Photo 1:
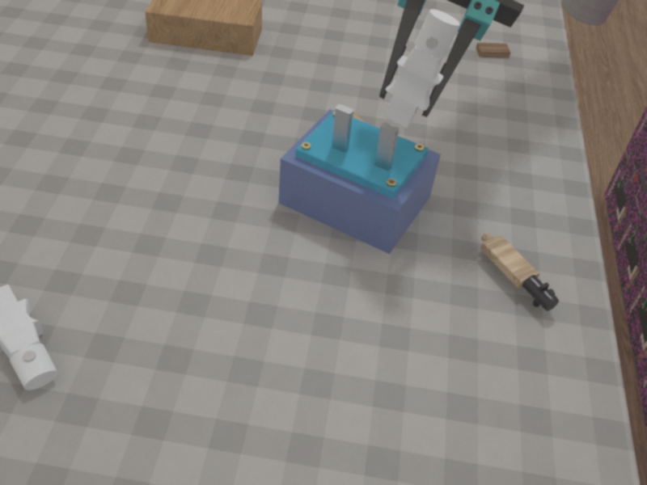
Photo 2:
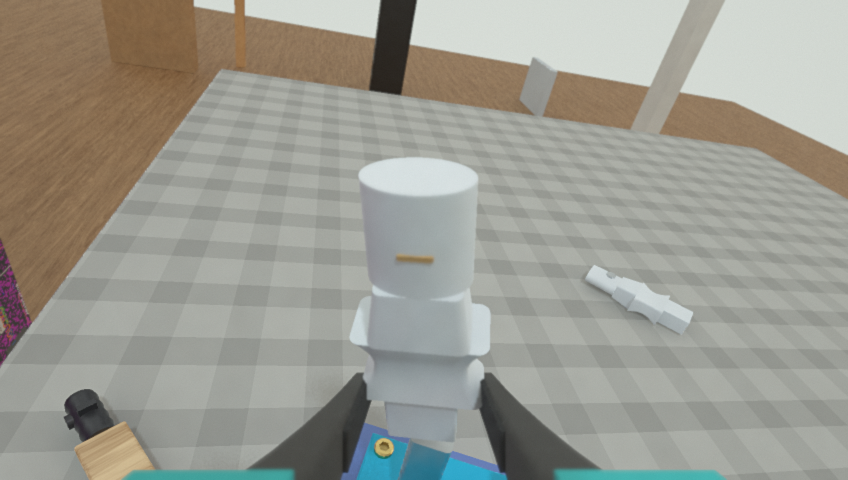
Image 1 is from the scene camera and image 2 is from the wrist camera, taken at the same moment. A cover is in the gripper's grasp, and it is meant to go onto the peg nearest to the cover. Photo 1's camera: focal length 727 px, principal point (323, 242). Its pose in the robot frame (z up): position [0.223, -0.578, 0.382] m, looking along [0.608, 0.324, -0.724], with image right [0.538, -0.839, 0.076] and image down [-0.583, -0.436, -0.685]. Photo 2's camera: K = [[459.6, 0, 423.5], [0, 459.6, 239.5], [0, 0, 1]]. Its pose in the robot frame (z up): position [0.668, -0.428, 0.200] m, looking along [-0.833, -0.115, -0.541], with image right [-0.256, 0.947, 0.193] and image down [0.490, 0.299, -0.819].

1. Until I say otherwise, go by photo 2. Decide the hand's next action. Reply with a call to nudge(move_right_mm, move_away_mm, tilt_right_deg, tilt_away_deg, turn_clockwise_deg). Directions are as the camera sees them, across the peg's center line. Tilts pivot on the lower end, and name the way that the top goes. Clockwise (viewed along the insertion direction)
nudge(3.9, 1.3, 10, 9, 6)

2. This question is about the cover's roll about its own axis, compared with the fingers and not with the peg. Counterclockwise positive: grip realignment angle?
+7°

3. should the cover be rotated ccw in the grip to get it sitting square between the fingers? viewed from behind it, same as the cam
yes
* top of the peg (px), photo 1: (389, 127)
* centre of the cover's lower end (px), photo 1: (397, 118)
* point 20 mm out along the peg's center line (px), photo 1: (394, 102)
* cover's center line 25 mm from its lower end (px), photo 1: (412, 87)
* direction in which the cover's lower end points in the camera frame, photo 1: [-0.30, 0.68, 0.67]
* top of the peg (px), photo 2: (432, 438)
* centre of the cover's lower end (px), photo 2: (424, 418)
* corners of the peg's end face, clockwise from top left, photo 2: (414, 422), (455, 434), (451, 454), (409, 441)
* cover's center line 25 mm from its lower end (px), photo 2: (422, 361)
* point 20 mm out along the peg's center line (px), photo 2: (448, 392)
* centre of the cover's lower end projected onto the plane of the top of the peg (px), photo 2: (418, 436)
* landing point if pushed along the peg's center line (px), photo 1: (395, 128)

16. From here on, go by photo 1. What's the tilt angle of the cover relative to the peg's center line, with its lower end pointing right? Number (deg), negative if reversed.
-13

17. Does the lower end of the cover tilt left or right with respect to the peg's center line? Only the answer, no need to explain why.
left

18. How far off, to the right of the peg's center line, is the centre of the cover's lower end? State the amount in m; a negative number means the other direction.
0.0041

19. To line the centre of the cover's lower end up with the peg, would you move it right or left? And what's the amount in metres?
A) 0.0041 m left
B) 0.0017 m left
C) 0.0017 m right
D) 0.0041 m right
A
